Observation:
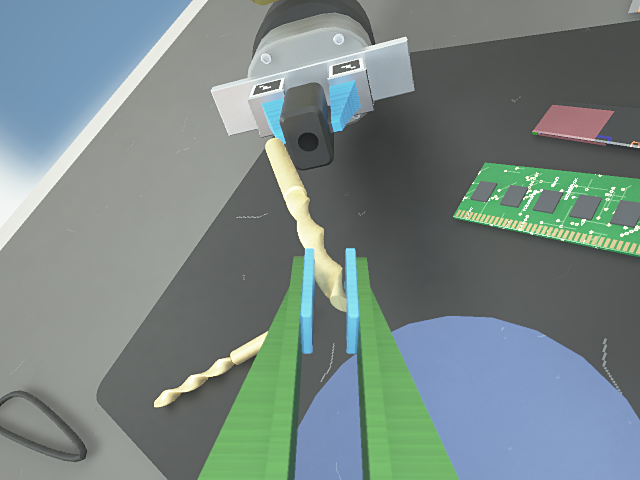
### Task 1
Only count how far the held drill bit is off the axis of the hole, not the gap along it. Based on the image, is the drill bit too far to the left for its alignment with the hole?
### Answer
Yes
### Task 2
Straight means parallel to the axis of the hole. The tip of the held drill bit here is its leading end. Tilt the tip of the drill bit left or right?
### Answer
Right
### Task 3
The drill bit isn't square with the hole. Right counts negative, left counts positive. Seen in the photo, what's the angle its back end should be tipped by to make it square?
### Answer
14°
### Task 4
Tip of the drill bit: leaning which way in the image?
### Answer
Left
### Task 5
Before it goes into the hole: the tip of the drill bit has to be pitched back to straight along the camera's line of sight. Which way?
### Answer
Toward the lens
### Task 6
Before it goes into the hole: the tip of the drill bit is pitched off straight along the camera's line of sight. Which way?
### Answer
Away from the lens
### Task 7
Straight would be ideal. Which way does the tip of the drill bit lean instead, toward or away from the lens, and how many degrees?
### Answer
Away from the lens, 6°
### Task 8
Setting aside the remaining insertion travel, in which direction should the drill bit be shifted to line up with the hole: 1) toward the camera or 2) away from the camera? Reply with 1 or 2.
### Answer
1
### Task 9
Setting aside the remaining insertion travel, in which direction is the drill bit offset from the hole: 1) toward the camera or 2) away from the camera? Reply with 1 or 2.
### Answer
2
